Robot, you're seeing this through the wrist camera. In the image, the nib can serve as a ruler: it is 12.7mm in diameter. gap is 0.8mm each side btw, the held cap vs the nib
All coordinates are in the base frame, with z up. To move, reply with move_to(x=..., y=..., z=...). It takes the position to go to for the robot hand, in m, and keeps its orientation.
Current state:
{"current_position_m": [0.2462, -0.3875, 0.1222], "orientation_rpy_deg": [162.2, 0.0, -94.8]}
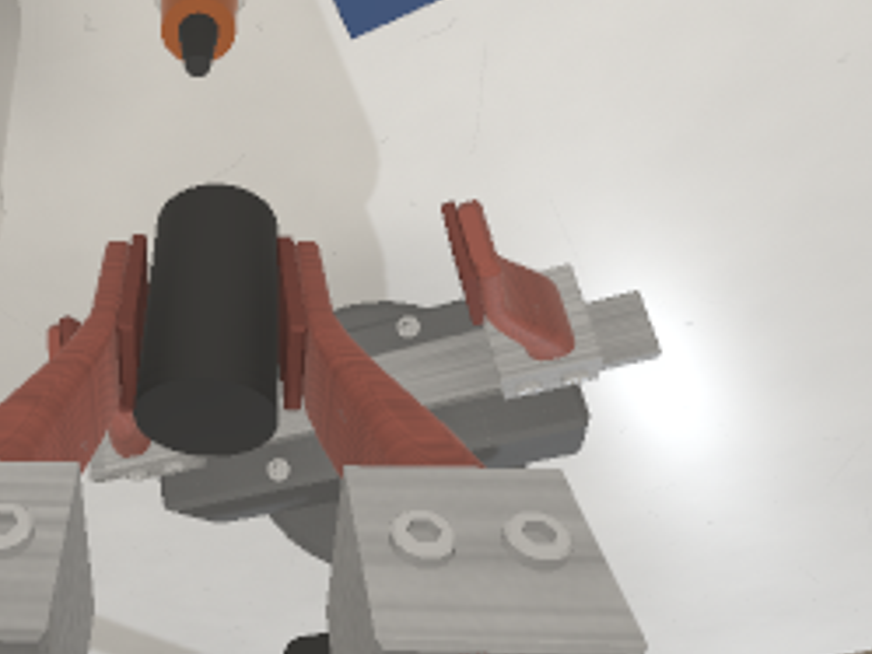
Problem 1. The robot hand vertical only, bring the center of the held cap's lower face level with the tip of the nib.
move_to(x=0.2462, y=-0.3875, z=0.0976)
